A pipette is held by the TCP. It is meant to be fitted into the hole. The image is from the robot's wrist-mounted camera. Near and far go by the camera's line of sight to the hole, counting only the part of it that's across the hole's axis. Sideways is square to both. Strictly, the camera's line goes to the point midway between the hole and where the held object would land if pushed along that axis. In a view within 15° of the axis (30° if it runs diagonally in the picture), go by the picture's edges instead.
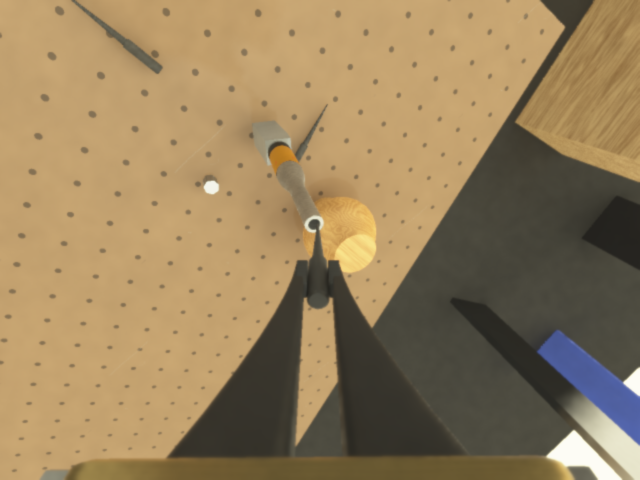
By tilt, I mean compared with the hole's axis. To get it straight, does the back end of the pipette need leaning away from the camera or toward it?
Away from the camera
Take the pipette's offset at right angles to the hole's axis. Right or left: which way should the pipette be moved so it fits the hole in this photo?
left
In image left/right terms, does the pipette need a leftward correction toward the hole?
Yes
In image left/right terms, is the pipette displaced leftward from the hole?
No
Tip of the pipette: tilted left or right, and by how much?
Right by 9°
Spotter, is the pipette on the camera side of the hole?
Yes
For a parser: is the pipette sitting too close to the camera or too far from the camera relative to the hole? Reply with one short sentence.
It is too close to the camera.
